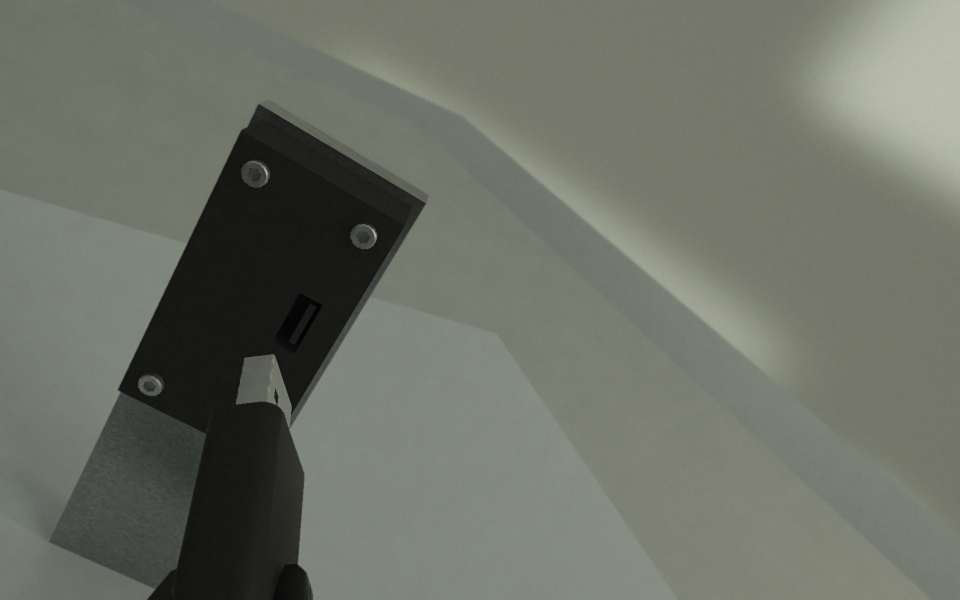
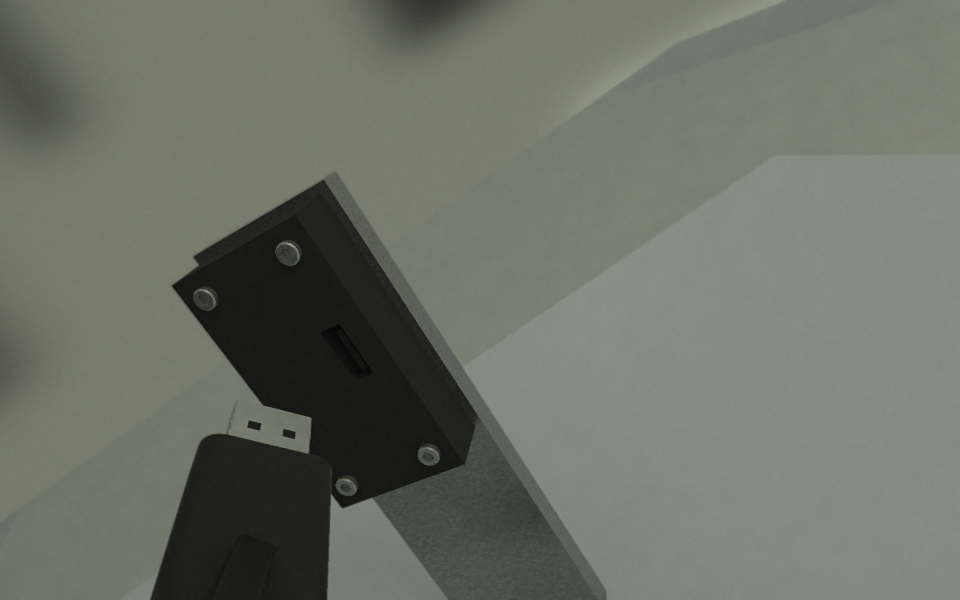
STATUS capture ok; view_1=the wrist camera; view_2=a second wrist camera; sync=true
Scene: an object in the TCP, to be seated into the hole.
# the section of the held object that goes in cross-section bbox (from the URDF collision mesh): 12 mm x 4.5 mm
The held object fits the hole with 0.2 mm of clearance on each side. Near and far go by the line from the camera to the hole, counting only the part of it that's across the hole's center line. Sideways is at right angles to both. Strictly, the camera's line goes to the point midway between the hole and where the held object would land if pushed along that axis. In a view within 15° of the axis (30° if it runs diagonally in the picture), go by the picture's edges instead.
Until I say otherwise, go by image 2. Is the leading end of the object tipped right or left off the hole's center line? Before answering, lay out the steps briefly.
Leading end at [271, 418]
20 mm back along its center line: [255, 508]
If it were straight, that would be at [206, 506]
The difference has a component of 41.7 px right
At about 7.56 px/mm, that's 41.7 / 7.56 = 5.5 mm
Its rear end leans asin(5.5 / 20) = 16° that way, so its leading end points left
So: Left
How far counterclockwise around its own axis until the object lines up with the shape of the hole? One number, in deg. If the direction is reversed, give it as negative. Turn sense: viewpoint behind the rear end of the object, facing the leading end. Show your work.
Across its leading end, its midline runs from [233, 409] to [308, 428]
Matched to the hole, that would run from [246, 393] to [294, 442]
So it's rolled about 35° counterclockwise
So: -35
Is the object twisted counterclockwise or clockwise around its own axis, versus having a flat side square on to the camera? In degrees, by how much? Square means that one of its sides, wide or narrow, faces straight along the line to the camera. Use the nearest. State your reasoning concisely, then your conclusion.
Across its leading end, its midline runs from [233, 409] to [308, 428]
Square to the camera, that would run from [231, 414] to [309, 423]
So it's rolled about 9° clockwise
So: 9° clockwise
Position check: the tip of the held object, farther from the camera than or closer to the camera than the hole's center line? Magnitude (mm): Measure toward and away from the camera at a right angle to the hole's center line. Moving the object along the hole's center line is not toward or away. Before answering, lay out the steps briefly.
Image 2: leading end at [271, 418], hole at [346, 353]
Image 1: leading end at [268, 382], hole at [297, 324]
Let g be the gap along the axis, d the offset away from image 2's camera, and s the offset to the right in image 2
s ≈ -4.3 mm
In image 2 it looks 15.0 mm out along the axis: 0.6 g + 0.8 d + 0.02 s = 15.0
In image 1 it looks 0.9 mm across the axis (right is positive): -0.9 d + 0.44 s = 0.9
Solving: g = 29.3 mm, d = -3.1 mm
So: 3.1 mm closer
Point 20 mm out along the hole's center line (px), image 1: [266, 374]
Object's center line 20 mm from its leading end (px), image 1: [253, 494]
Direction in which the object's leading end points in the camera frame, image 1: [-0.12, -0.63, 0.77]
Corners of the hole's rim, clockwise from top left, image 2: [319, 332], [339, 323], [373, 373], [354, 381]
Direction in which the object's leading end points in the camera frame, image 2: [-0.15, -0.44, 0.89]
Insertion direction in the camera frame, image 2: [0.18, -0.43, 0.89]
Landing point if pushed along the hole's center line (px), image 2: [336, 330]
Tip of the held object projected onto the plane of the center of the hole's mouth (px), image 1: [313, 305]
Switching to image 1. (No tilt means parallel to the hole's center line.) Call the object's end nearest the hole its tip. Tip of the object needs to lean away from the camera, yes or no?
Yes
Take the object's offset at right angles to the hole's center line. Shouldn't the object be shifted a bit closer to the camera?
No
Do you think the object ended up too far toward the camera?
Yes
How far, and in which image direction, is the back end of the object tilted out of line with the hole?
16° to the right
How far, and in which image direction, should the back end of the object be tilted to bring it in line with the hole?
16° to the left
